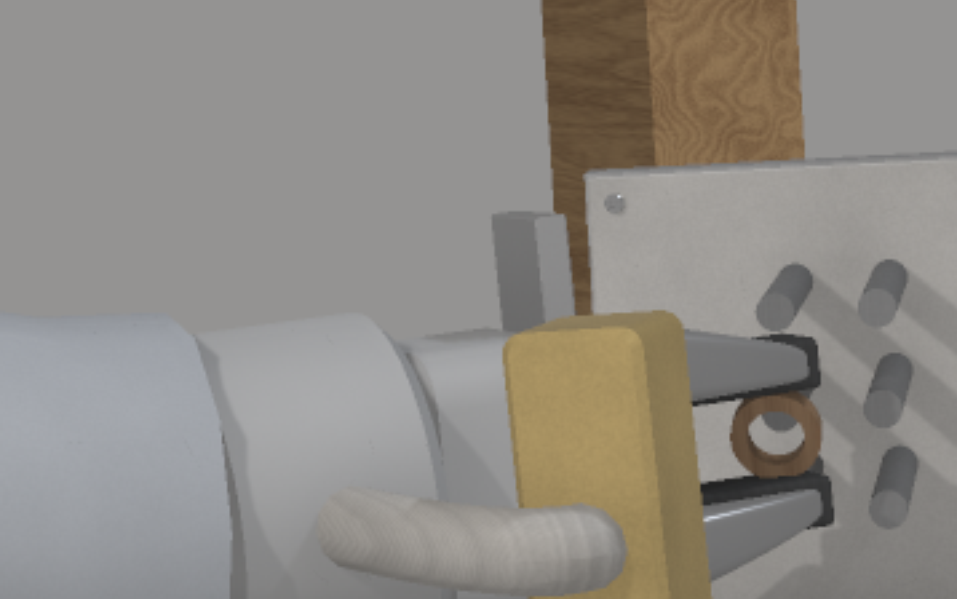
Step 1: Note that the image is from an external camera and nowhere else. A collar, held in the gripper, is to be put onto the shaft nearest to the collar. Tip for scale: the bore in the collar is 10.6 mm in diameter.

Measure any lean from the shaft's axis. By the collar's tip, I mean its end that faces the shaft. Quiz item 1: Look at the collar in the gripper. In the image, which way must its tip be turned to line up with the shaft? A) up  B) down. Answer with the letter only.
B
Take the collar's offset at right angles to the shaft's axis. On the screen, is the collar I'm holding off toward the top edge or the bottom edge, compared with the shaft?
bottom
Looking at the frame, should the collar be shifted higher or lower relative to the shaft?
Higher
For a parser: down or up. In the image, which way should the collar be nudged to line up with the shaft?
up
